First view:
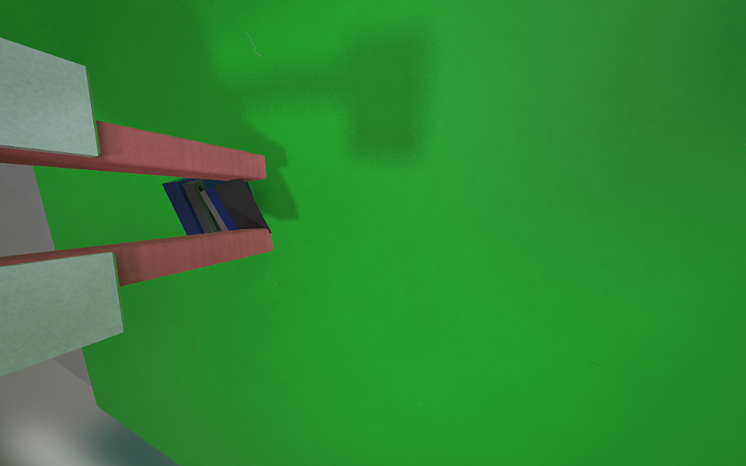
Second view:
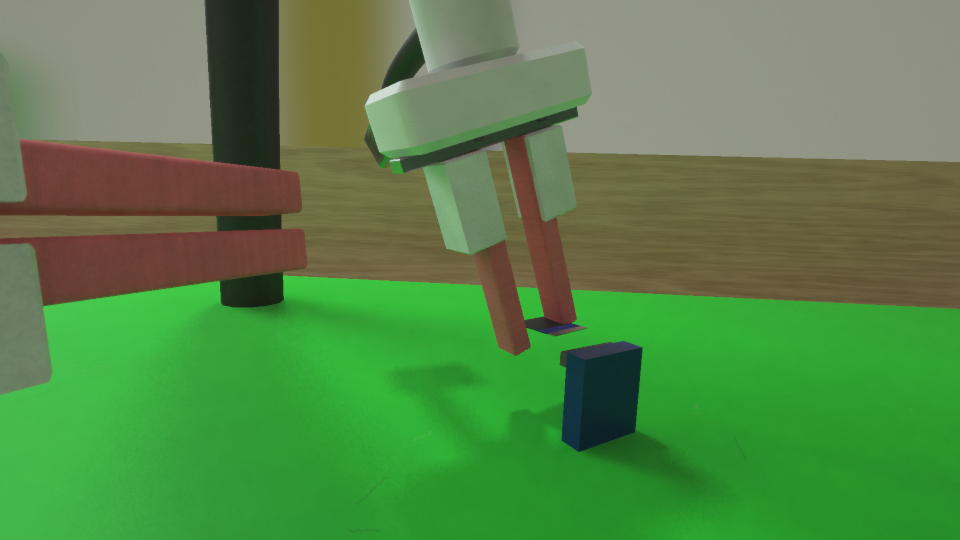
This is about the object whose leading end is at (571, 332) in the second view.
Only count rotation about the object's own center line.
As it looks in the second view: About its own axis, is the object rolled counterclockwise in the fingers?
No
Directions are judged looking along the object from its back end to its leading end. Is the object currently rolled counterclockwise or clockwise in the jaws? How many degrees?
Counterclockwise, 21.1°
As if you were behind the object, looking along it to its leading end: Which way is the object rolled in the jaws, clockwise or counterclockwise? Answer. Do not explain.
Counterclockwise
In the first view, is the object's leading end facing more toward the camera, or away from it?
Away
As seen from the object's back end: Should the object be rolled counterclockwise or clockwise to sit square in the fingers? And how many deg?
Clockwise, 21.1°
